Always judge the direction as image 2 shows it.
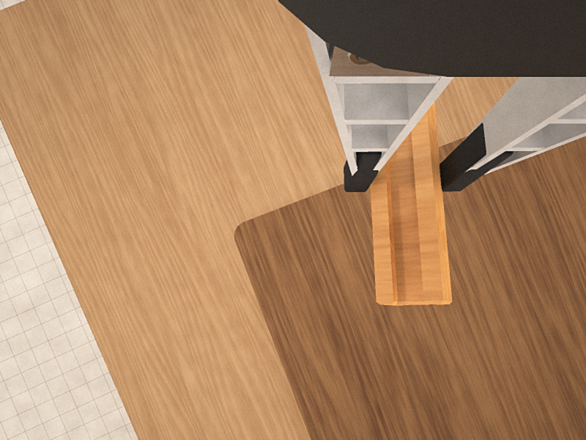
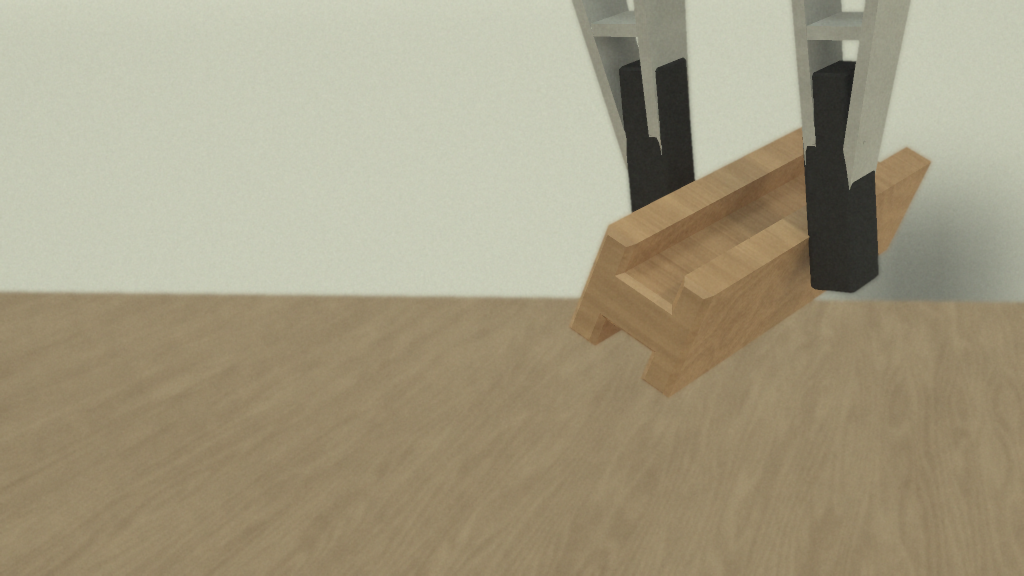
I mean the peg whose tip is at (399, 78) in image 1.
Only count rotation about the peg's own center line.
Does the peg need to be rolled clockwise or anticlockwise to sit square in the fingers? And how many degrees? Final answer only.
anticlockwise, 28°
